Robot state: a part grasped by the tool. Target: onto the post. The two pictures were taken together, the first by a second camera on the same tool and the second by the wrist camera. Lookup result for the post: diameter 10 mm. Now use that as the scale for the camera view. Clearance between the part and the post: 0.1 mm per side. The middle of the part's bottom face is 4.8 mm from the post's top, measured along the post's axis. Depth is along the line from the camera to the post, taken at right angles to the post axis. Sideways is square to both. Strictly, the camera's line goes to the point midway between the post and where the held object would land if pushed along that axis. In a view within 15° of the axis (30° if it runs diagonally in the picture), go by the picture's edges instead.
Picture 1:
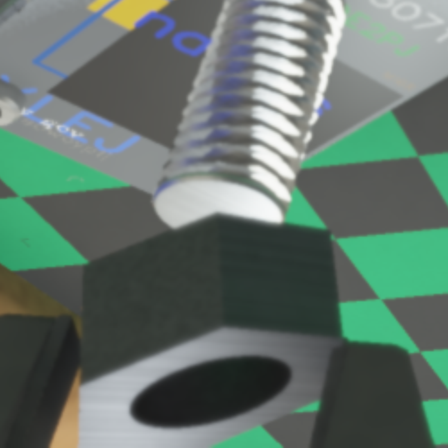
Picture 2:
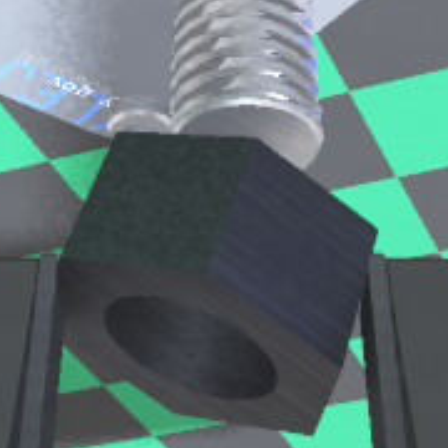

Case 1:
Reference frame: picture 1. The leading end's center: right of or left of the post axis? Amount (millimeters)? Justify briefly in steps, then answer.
Leading end at (207, 276), post at (218, 212)
Gap along the axis ≈ 4.8 mm
Pushed straight on, it lands at (227, 215)
Its miss has a component of 9.3 px right
Scale that way ≈ 13.9 px/mm
Offset = 9.3 / 13.9 = 0.7 mm
So: 0.7 mm right
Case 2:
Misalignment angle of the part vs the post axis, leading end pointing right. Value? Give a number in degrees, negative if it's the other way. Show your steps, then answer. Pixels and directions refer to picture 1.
Leading end at (207, 276)
10 mm back along its center line: (213, 414)
If it were straight, that would be at (160, 420)
The difference has a component of 49.6 px right
At about 15.67 px/mm, that's 49.6 / 15.67 = 3.2 mm
Its rear end leans asin(3.2 / 10) = 19° that way, so its leading end points left
So: -19
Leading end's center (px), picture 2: (236, 215)
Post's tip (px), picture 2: (245, 146)
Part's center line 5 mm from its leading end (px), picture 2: (209, 291)
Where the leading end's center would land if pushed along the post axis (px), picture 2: (235, 144)
